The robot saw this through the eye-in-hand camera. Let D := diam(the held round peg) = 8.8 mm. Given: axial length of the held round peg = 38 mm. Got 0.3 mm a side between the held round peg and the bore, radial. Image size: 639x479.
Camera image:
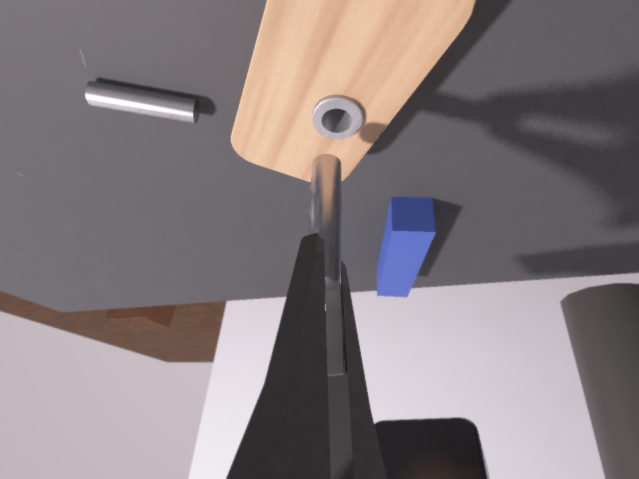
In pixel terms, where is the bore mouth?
(337, 120)
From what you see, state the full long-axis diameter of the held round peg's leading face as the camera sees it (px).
30
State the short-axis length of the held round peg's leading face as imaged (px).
21
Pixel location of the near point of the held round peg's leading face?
(327, 153)
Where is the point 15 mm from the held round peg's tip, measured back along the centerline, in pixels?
(325, 206)
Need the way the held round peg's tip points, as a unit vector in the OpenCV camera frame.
[0.04, -0.86, 0.50]
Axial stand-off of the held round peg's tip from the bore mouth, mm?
15.5 mm
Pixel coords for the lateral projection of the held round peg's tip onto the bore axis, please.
(334, 159)
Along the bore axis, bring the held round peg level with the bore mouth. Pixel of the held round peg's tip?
(330, 126)
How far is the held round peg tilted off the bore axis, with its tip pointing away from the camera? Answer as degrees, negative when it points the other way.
1
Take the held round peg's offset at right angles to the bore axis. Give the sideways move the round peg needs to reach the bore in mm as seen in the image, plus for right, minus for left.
+2.0 mm
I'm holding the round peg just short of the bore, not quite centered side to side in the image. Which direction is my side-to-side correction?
Rightward.
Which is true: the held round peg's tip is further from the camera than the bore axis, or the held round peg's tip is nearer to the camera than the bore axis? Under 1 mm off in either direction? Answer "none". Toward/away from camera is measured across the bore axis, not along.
Further
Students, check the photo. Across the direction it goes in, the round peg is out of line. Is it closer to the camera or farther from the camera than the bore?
Farther
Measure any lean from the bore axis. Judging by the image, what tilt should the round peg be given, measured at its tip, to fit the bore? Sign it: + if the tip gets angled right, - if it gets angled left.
2°
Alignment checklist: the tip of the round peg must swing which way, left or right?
right
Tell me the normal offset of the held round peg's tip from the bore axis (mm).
3.2
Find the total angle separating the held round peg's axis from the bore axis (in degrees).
3
